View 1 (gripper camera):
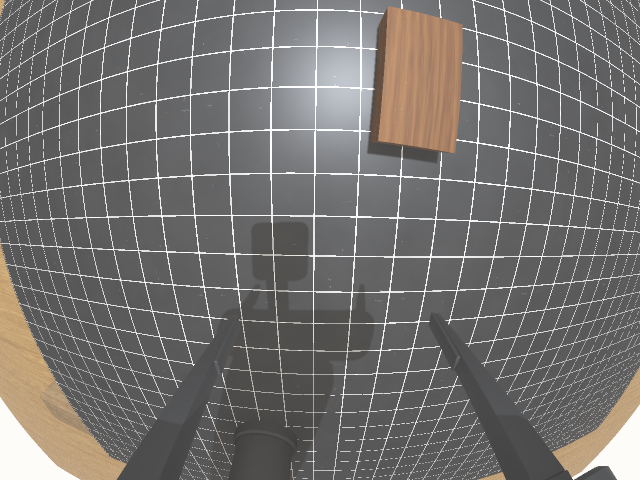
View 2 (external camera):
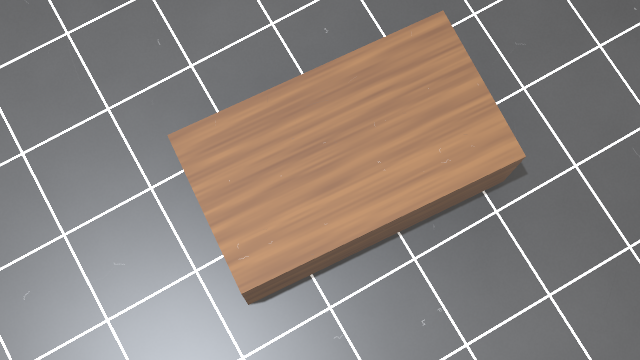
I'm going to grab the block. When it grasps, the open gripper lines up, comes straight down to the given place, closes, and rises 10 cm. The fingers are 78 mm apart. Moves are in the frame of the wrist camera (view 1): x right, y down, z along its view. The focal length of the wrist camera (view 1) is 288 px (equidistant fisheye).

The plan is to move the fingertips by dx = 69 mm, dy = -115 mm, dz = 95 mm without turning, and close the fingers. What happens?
It's held firmly, and lifts cleanly.

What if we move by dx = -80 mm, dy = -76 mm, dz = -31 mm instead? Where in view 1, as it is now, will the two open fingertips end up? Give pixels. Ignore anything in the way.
[54, 139] and [209, 102]
